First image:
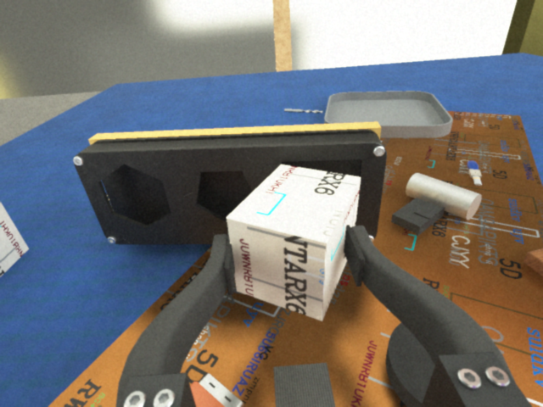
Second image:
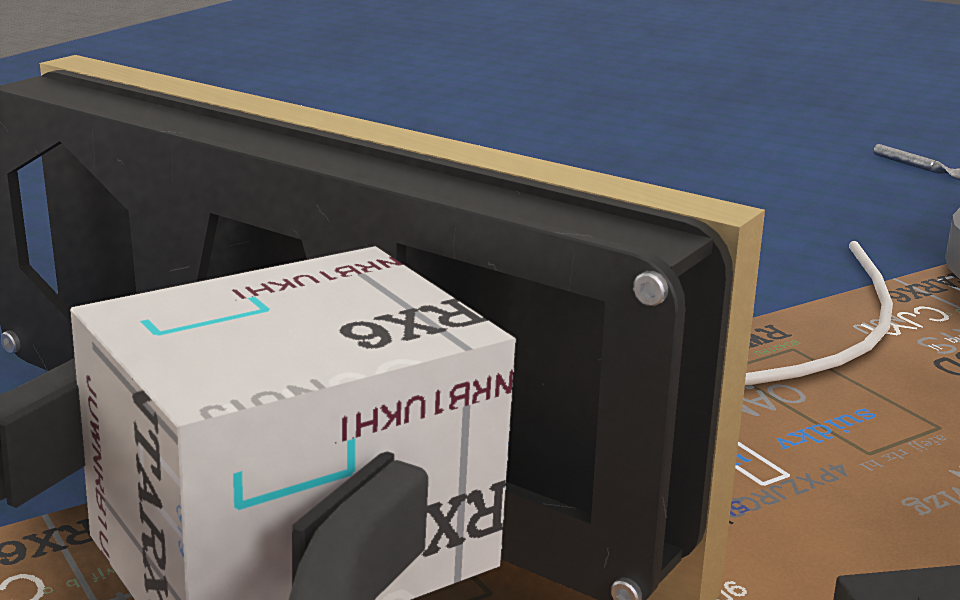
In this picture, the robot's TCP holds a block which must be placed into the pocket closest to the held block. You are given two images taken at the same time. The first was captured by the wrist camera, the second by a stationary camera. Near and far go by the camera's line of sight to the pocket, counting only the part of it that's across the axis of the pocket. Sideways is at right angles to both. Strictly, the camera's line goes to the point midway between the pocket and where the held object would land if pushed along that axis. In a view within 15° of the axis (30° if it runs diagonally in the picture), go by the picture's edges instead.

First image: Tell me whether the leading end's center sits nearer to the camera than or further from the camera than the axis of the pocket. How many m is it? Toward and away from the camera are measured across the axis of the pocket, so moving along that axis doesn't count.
0.0018 m nearer
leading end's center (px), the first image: (317,205)
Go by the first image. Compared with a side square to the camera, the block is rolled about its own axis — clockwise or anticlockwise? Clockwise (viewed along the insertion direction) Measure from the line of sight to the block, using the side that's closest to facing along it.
anticlockwise
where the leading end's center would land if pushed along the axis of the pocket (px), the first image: (316,192)
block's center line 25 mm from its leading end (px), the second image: (326,432)
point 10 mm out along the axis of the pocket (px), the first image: (321,202)
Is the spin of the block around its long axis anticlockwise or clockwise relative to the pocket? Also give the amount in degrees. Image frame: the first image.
1° clockwise
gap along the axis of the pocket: 0.0160 m
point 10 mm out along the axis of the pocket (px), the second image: (465,400)
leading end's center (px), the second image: (436,400)
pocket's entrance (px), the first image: (320,194)
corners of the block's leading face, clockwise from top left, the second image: (376,246), (516,337), (501,565), (372,451)
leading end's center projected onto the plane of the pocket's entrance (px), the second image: (482,371)
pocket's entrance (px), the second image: (492,382)
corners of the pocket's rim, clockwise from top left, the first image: (281,161), (361,159), (356,224), (285,225)
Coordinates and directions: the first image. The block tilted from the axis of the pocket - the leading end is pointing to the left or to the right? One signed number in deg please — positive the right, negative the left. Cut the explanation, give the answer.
21
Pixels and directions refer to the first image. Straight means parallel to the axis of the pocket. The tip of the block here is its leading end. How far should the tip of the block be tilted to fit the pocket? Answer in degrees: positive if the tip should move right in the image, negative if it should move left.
-21°
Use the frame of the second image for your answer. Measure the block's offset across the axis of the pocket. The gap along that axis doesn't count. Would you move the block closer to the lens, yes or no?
Yes
